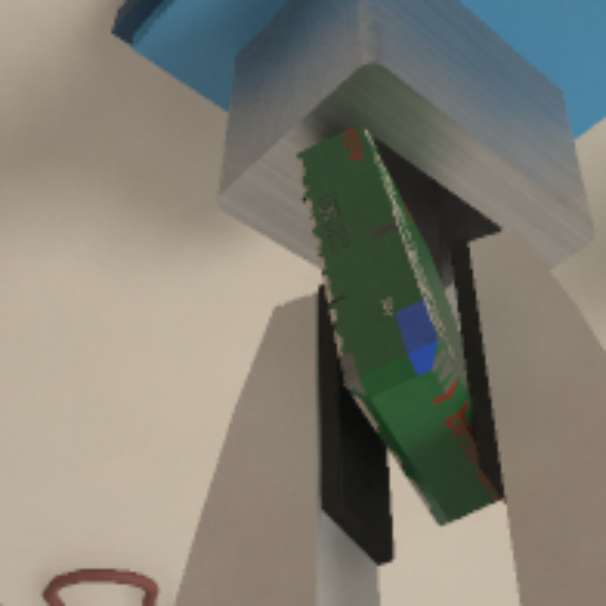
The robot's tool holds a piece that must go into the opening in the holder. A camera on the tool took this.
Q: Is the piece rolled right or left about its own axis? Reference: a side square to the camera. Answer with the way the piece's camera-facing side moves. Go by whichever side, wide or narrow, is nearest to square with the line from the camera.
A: Left
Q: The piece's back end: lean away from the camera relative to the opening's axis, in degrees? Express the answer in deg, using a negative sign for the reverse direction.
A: -14
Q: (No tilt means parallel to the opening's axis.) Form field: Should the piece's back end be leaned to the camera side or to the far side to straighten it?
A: The back end should be leaned 14° to the far side.
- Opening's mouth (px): (412, 220)
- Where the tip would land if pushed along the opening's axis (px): (364, 187)
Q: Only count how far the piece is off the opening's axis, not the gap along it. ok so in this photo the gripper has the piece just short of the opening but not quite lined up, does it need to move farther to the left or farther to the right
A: farther to the right
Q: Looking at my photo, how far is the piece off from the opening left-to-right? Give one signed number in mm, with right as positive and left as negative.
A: -4.2 mm
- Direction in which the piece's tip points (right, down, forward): [-0.19, -0.56, 0.81]
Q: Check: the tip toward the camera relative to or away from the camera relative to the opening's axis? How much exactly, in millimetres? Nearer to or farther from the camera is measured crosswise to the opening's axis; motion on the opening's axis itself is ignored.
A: Toward, 4.2 mm
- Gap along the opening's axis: 1.6 mm
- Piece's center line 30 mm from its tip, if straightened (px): (369, 507)
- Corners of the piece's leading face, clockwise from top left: (311, 153), (354, 131), (413, 242), (373, 262)
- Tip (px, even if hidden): (364, 199)
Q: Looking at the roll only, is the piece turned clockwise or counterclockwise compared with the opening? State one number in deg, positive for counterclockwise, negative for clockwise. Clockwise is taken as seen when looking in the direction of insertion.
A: -24
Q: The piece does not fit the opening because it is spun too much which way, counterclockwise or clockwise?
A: clockwise
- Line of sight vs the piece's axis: 30°
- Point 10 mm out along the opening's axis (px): (417, 302)
